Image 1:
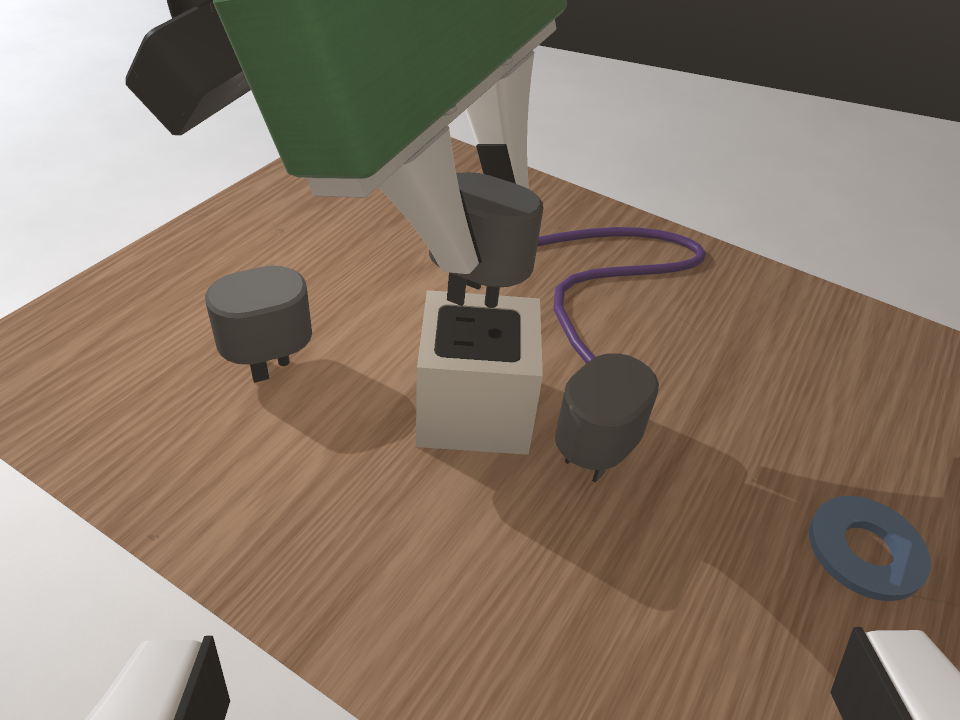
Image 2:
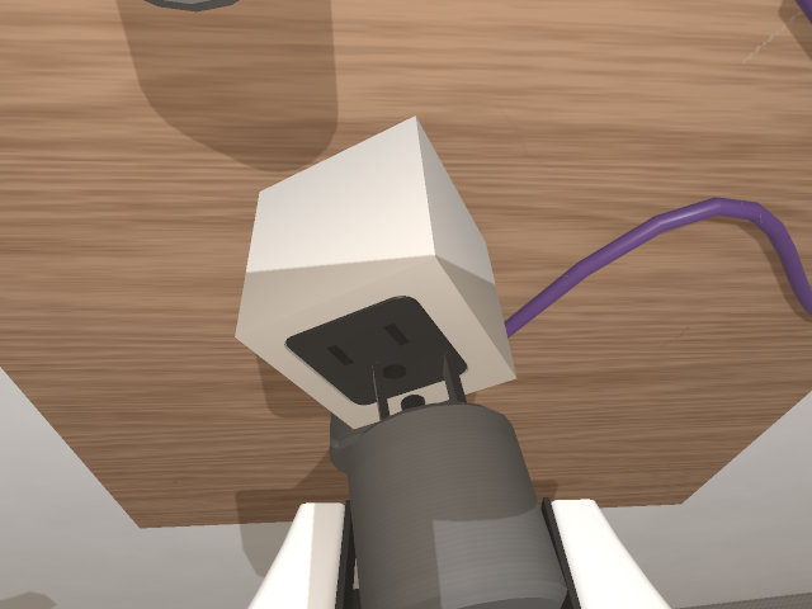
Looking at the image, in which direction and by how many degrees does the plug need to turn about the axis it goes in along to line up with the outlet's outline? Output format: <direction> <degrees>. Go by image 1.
counterclockwise 27
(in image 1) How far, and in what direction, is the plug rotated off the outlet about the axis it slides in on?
27 degrees clockwise
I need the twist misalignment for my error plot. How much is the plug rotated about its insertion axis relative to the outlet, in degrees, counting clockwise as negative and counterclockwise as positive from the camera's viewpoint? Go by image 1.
-27°
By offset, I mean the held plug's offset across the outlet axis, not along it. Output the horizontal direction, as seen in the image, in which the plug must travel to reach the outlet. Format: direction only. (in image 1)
right
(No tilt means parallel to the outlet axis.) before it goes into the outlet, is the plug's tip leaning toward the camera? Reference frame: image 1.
yes
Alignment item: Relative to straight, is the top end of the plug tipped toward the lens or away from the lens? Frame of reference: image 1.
The top end is tipped 6° away from the lens.
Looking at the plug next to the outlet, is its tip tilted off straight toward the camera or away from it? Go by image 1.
Its tip is tilted off toward the camera.
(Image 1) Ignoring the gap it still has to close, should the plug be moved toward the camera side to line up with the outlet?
Yes
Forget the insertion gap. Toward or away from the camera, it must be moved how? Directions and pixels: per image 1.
Toward the camera
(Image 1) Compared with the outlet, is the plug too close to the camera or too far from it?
Too far
